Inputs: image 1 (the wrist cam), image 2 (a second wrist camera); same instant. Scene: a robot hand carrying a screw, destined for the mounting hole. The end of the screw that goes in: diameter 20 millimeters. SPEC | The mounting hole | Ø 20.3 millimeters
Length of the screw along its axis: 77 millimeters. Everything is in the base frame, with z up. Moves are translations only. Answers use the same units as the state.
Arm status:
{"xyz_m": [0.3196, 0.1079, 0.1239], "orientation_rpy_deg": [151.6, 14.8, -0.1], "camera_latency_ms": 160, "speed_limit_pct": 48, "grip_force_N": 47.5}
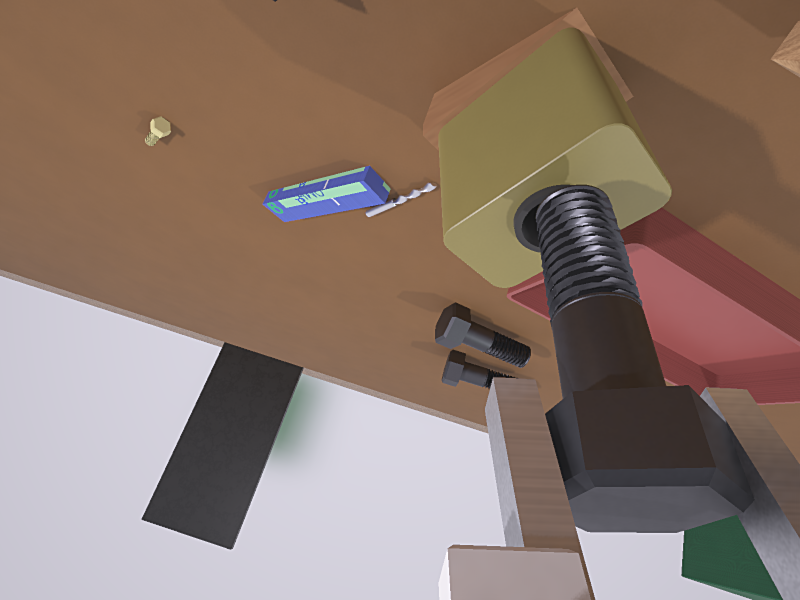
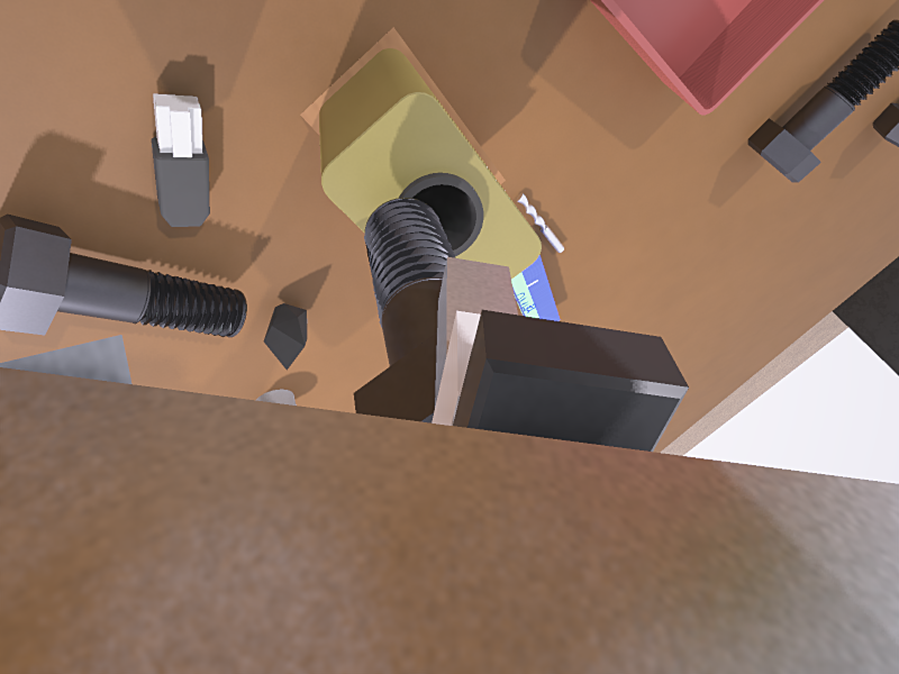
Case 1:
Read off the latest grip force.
47.5 N
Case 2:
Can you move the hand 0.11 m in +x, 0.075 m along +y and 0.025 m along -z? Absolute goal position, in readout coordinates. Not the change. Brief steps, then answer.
Now at [0.3196, 0.1079, 0.1239]
Move by [0.1100, 0.0750, -0.0250]
x: 0.3196 + 0.1100 = 0.4296
y: 0.1079 + 0.0750 = 0.1829
z: 0.1239 - 0.0250 = 0.0989
Final answer: [0.4296, 0.1829, 0.0989]
